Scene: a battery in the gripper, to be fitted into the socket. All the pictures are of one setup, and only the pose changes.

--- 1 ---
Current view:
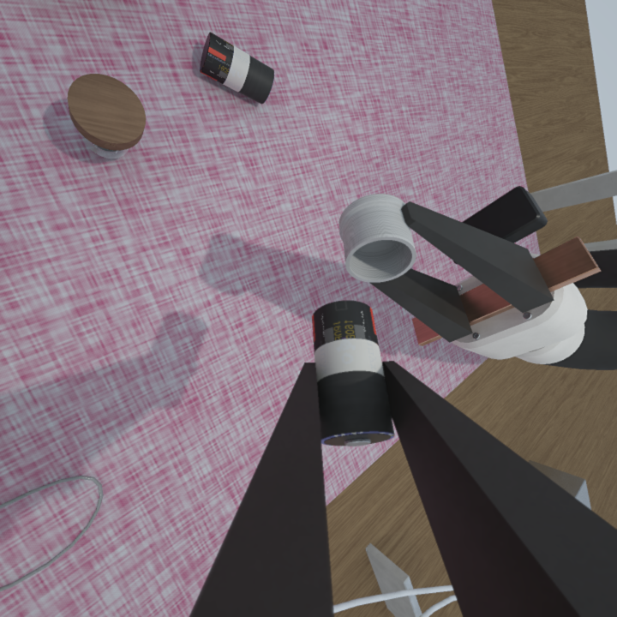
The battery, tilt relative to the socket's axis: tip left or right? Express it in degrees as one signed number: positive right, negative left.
-2
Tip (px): (342, 315)

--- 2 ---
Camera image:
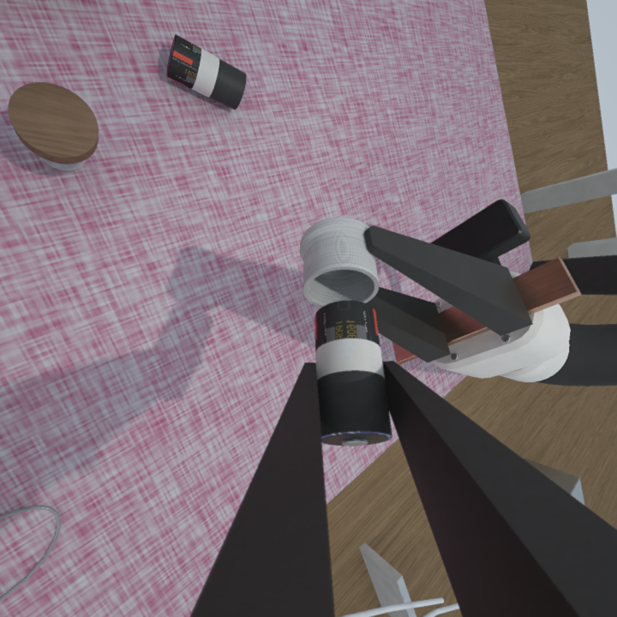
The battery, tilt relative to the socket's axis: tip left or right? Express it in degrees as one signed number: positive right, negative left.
0
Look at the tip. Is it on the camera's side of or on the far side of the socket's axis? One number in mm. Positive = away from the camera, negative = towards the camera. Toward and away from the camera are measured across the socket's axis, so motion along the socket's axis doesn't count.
5.7
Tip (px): (344, 315)

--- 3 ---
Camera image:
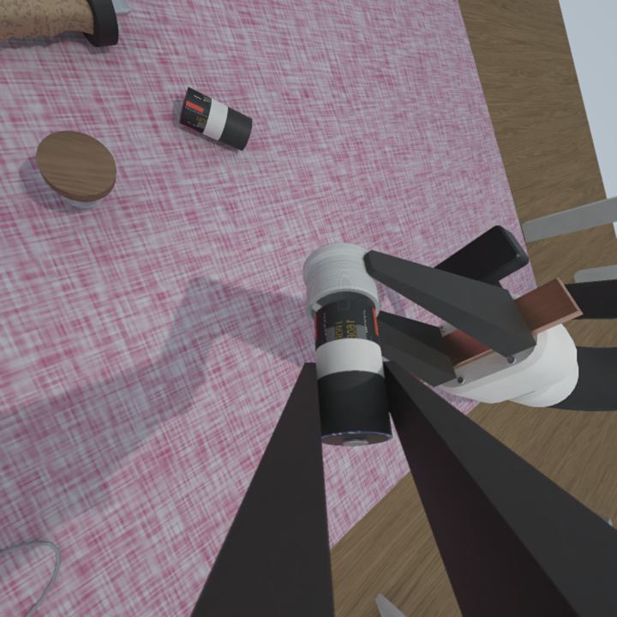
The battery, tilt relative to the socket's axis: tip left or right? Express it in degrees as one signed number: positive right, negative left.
1
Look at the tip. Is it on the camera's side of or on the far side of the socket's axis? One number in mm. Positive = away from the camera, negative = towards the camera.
-2.6
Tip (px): (344, 315)

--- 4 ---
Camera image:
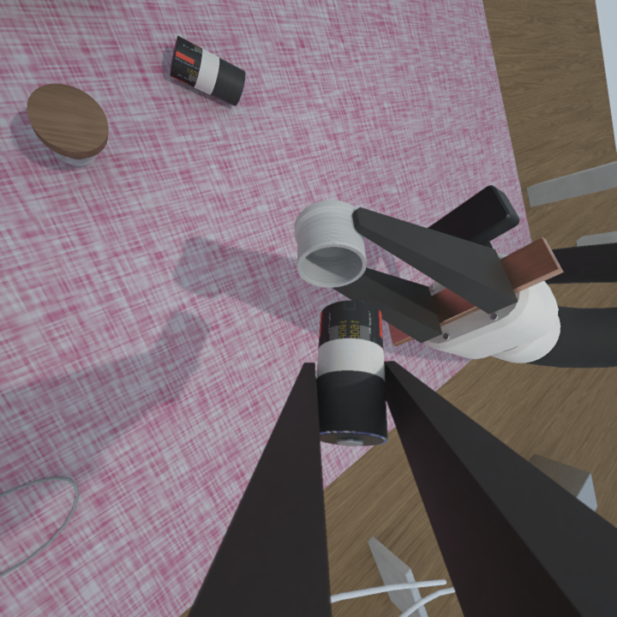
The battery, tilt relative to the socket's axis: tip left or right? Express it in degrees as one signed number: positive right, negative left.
5
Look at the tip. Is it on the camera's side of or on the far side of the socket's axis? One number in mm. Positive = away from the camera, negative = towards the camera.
2.0
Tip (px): (350, 316)

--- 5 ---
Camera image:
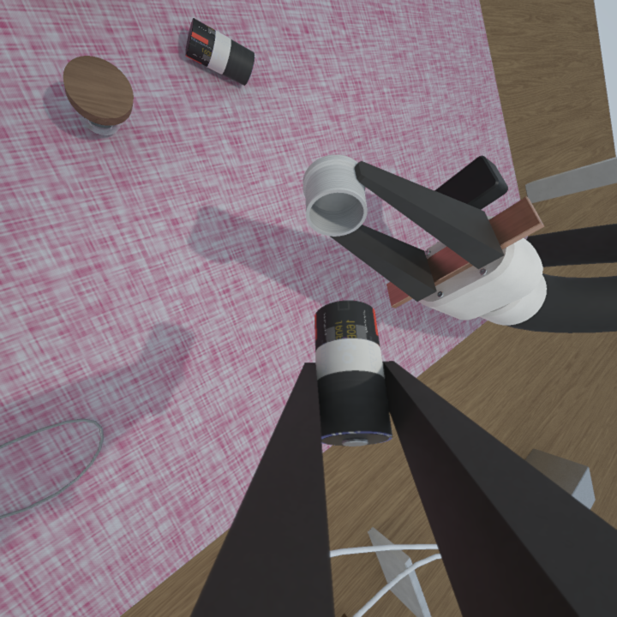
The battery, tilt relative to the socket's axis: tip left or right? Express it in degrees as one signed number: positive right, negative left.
0
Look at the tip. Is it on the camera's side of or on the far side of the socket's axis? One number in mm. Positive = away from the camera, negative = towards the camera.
0.0
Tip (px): (344, 315)

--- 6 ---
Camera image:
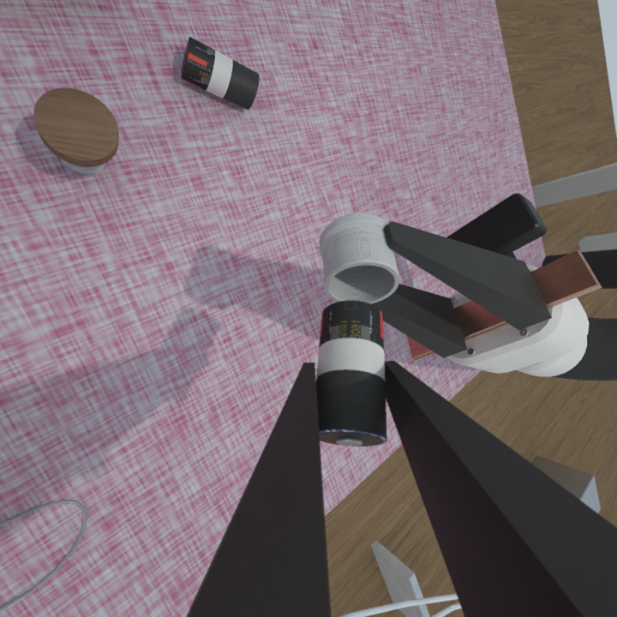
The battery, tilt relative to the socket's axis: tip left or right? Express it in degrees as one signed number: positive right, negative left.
6
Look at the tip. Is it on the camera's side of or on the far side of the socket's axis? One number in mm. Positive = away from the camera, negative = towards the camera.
4.6
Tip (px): (351, 316)

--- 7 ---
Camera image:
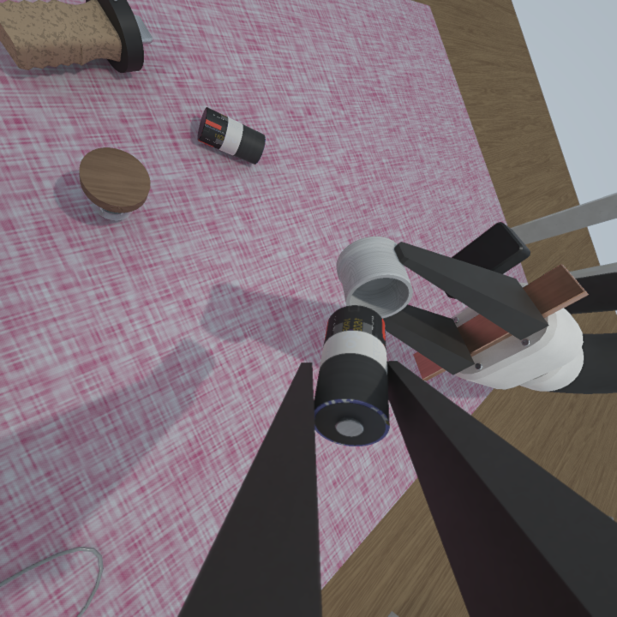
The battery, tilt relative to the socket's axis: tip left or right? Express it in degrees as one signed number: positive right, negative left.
9
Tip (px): (355, 327)

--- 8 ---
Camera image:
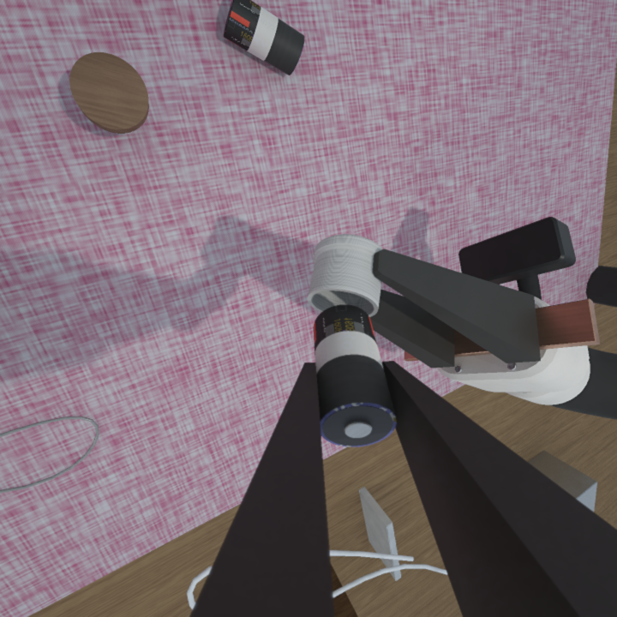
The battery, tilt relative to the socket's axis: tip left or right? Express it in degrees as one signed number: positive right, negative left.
-12
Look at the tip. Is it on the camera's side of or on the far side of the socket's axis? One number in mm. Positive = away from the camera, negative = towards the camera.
3.0
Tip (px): (342, 326)
